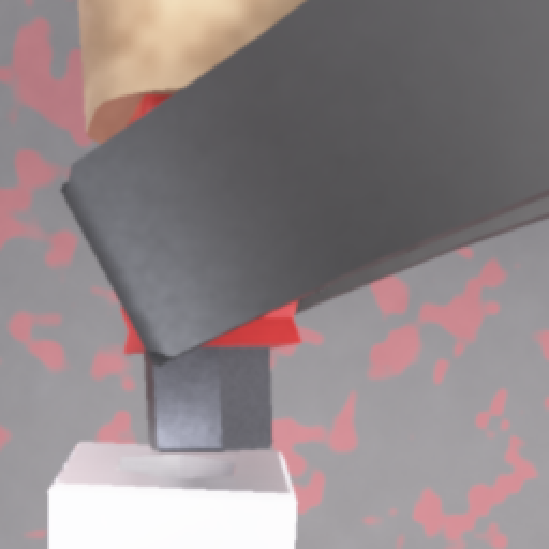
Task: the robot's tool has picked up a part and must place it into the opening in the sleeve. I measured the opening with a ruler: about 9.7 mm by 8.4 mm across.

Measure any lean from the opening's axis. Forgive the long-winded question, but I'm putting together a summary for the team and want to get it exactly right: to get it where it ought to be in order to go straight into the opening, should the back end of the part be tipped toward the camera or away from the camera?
Toward

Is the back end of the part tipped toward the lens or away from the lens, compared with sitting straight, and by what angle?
Away from the lens, 7°

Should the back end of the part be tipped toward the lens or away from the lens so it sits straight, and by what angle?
Toward the lens, 7°

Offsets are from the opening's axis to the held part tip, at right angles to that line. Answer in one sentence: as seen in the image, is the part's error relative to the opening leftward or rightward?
Its error is rightward.

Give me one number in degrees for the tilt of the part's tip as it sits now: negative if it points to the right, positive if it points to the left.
-4°

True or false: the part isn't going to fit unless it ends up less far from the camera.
False

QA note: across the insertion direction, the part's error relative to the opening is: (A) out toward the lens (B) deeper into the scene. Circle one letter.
A

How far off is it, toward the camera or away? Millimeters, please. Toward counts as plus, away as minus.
+6.0 mm
